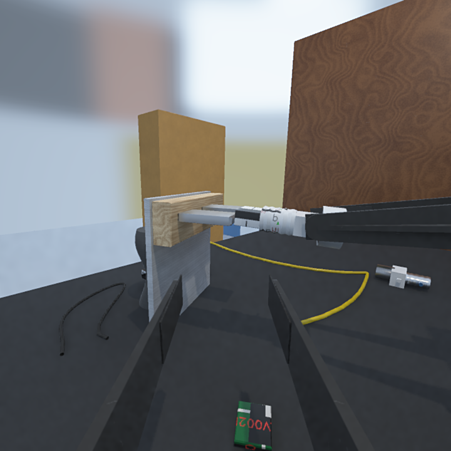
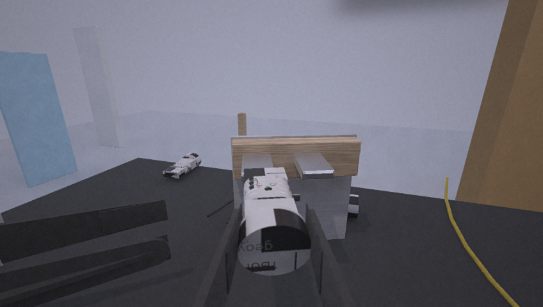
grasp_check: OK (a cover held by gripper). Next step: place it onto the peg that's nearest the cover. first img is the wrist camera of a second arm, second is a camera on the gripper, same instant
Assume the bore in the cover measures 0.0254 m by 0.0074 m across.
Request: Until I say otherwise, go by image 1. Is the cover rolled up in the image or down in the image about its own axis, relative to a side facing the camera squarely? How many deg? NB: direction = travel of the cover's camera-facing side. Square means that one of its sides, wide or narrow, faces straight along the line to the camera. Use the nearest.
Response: down, 10°
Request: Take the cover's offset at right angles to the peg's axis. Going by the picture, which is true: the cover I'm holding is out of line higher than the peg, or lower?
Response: higher
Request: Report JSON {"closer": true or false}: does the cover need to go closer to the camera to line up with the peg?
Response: {"closer": true}
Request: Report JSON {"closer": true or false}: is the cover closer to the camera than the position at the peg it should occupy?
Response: {"closer": false}
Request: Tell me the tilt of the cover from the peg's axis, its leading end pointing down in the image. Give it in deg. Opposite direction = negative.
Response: -3
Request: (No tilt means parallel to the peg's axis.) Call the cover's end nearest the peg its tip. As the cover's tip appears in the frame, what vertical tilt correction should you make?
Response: Tip tilted down
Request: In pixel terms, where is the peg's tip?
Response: [235, 219]
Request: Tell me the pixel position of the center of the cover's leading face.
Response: [239, 214]
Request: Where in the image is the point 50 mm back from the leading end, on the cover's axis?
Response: [303, 223]
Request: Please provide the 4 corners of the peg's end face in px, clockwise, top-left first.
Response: [231, 217], [240, 213], [239, 220], [231, 225]
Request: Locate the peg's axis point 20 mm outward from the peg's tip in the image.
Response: [260, 221]
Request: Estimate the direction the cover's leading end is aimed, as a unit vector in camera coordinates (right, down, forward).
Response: [-0.95, -0.14, 0.29]
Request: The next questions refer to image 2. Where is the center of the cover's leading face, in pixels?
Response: [264, 174]
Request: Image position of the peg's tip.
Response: [258, 177]
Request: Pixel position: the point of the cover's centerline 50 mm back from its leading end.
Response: [270, 216]
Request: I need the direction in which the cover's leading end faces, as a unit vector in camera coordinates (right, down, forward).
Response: [-0.11, -0.38, 0.92]
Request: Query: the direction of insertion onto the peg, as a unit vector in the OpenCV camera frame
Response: [-0.10, -0.32, 0.94]
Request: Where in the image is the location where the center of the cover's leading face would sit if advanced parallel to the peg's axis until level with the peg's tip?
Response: [264, 173]
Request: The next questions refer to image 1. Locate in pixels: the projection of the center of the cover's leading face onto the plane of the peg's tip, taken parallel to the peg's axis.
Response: [237, 214]
